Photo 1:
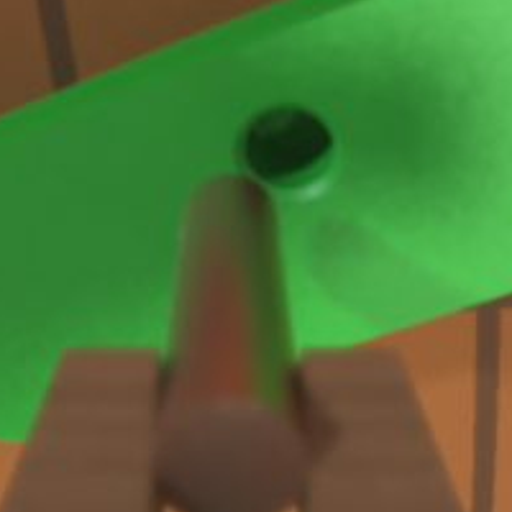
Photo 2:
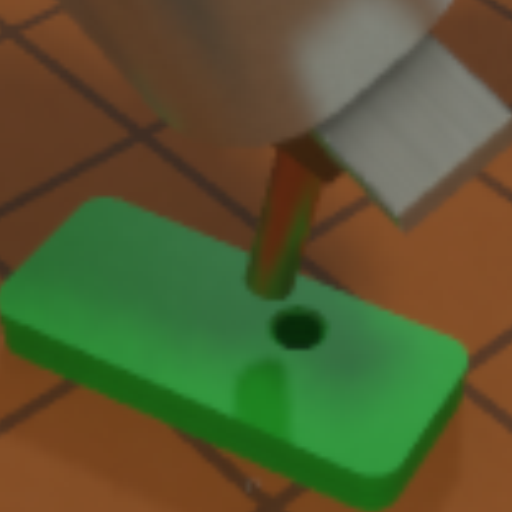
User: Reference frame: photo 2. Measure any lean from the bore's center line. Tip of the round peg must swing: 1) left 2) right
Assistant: 2

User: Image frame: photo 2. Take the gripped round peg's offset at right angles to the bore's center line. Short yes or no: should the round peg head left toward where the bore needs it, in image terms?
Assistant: No

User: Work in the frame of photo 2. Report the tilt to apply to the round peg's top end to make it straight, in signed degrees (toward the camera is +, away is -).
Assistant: +2°

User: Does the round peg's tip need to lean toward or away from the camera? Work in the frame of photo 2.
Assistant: It needs to lean away from the camera.

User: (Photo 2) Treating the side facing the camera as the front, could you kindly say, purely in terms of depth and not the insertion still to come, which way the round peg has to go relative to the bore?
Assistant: Toward the front

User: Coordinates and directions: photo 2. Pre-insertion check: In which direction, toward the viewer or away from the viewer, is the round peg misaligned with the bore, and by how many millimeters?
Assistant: Away from the viewer, 3 mm
